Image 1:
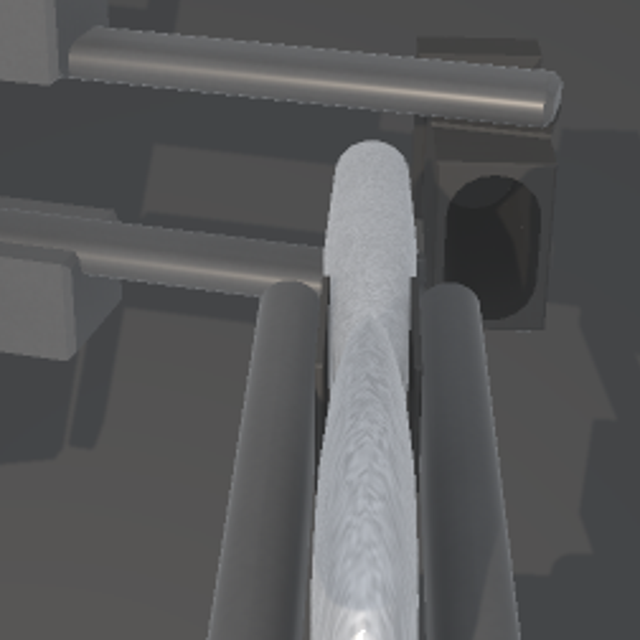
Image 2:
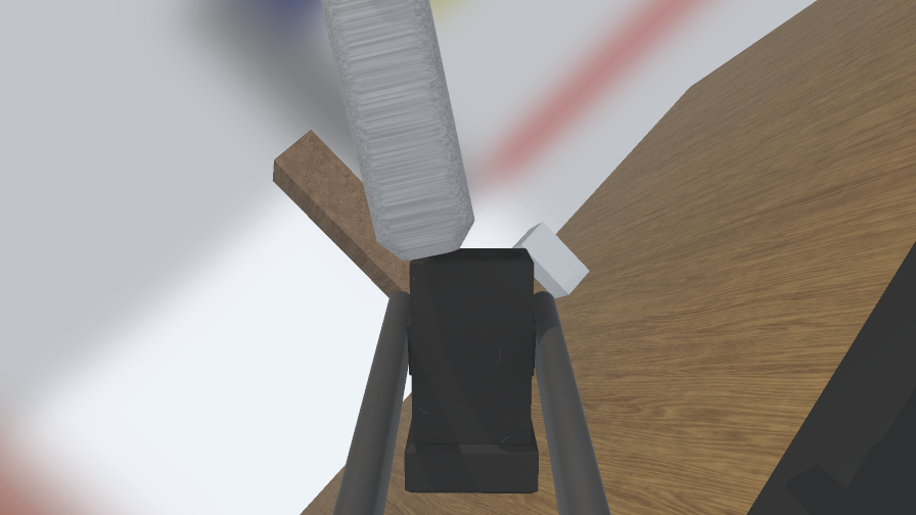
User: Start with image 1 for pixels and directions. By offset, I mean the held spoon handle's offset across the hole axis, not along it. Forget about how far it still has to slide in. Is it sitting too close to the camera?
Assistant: Yes

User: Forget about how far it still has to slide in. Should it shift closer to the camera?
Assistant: No

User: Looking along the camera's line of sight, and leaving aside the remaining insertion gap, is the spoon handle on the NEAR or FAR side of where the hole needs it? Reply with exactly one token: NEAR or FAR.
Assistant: NEAR

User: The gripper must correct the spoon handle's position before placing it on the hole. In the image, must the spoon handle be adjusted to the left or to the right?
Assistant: To the right

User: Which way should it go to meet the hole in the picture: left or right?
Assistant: Right

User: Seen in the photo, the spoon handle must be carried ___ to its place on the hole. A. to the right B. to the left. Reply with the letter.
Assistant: A

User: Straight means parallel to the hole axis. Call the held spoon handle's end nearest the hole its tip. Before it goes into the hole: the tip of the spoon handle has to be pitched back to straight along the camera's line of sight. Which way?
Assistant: Toward the lens

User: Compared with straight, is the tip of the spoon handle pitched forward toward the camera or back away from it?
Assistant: The tip is pitched back away from the camera.

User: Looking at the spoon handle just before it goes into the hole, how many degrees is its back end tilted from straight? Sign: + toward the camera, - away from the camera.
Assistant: +12°
